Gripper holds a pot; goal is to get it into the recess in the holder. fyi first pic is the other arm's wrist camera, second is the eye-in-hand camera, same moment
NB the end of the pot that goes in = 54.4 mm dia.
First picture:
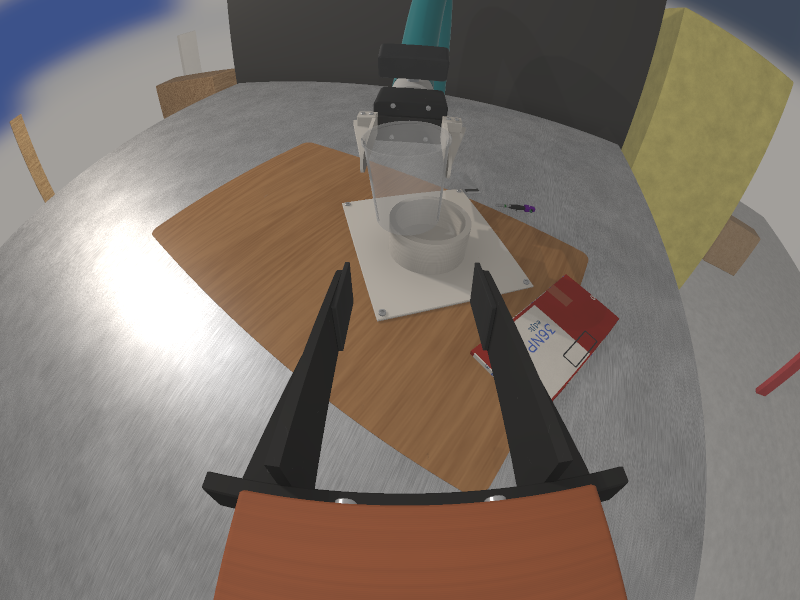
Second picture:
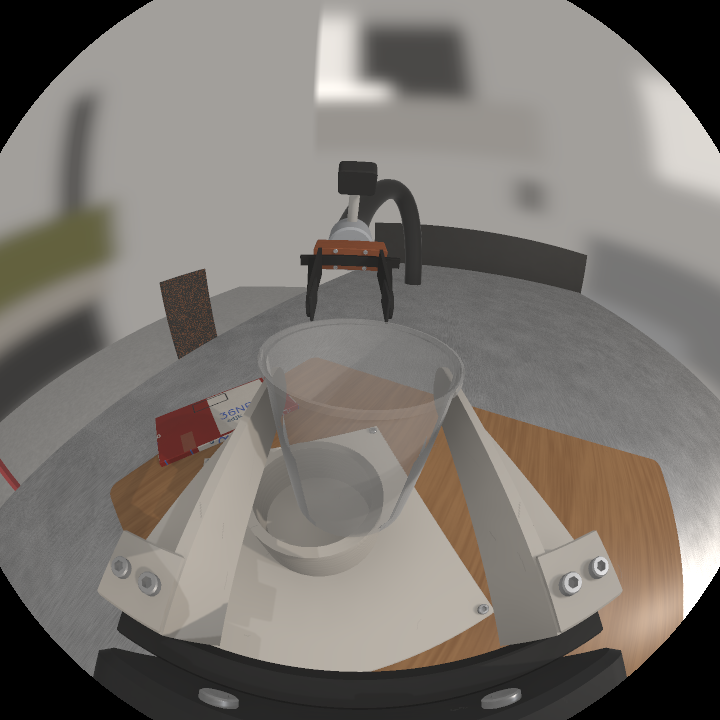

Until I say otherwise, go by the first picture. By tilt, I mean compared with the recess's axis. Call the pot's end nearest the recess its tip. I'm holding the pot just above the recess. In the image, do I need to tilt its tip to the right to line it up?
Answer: No
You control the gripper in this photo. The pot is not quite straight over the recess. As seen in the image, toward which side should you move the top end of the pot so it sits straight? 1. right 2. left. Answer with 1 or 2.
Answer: 1
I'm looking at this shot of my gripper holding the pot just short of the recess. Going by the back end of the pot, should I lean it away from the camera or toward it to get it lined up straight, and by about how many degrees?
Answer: Away from the camera, 2.3°
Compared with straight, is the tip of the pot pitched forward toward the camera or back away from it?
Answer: The tip is pitched back away from the camera.
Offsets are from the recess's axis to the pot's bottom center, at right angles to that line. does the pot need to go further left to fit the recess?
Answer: no
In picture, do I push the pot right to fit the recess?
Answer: Yes
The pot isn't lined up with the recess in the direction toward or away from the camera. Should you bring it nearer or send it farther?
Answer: Farther
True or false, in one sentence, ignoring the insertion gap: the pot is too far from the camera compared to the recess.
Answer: False, it is not too far from the camera.
